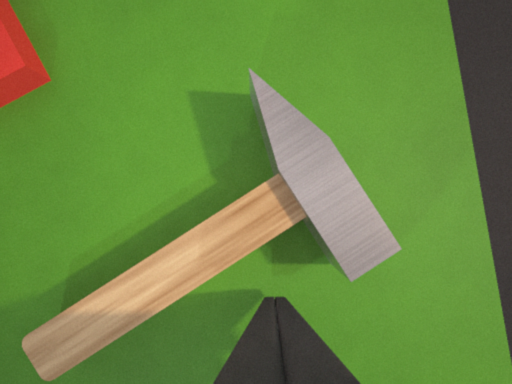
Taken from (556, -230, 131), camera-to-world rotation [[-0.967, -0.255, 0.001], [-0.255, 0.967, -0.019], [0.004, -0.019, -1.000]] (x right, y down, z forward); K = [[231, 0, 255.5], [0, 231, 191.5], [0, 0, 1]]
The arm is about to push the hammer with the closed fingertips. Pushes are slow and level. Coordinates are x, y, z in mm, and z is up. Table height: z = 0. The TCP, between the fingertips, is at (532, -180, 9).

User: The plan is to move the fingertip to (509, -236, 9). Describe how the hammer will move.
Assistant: It slides, and turns counterclockwise by about 30° (seen from above).

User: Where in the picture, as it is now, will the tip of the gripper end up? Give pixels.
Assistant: (344, 207)

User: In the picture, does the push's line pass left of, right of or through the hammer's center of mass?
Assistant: Right of it

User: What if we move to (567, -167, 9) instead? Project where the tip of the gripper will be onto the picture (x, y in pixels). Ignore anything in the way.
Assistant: (203, 306)

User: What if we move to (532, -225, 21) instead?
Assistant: (300, 219)

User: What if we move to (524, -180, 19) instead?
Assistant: (293, 312)

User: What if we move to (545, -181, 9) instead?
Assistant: (250, 291)
